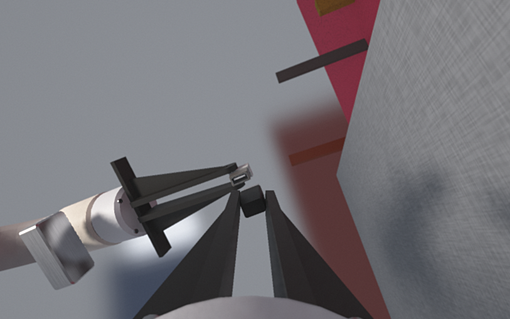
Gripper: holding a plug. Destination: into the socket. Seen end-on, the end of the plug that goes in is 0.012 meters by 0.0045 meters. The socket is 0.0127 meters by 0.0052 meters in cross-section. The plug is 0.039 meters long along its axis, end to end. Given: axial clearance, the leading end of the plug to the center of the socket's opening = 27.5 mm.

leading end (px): (251, 189)
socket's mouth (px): (239, 178)
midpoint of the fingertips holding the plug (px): (252, 199)
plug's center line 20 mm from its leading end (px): (252, 197)
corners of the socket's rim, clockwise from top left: (231, 178), (245, 172), (248, 178), (233, 184)
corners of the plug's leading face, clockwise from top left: (242, 189), (258, 183), (260, 189), (244, 195)
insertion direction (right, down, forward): [0.03, -0.17, 0.99]
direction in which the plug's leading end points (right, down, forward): [0.00, -0.15, 0.99]
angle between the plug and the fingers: 2°
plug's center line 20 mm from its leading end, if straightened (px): (251, 198)
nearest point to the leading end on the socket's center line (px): (237, 188)
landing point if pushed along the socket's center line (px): (251, 179)
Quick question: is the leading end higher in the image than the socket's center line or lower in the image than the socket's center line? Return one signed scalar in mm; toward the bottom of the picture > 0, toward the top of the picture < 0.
0.7
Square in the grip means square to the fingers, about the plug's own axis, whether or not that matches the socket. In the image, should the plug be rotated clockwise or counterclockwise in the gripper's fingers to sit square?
clockwise
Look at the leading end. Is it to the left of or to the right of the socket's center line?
right
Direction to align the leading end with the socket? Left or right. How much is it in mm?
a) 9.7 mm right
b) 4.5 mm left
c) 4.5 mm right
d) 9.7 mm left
d
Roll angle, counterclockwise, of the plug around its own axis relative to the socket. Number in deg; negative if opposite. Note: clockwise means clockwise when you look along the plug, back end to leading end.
-2
